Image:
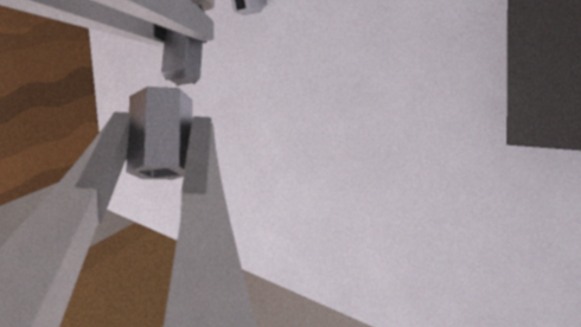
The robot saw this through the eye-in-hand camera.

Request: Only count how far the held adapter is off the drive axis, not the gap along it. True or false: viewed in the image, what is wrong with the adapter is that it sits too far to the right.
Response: False
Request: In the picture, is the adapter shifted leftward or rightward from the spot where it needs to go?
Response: It's shifted leftward.
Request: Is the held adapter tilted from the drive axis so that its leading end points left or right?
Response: Left
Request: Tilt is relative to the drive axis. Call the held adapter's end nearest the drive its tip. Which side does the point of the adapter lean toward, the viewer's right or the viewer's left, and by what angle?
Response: The viewer's left, 3°
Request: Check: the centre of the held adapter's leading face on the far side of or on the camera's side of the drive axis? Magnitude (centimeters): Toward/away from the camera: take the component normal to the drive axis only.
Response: 0.1 cm to the far side
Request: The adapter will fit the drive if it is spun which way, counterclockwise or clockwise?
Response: counterclockwise
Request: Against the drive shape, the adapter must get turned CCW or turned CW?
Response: CCW
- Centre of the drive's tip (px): (180, 81)
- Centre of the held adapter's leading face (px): (161, 97)
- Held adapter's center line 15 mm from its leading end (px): (160, 142)
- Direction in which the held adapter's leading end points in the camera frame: [-0.03, -0.94, 0.33]
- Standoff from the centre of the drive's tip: 0.5 cm
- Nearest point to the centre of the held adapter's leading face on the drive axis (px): (179, 97)
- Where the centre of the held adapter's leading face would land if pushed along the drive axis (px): (162, 81)
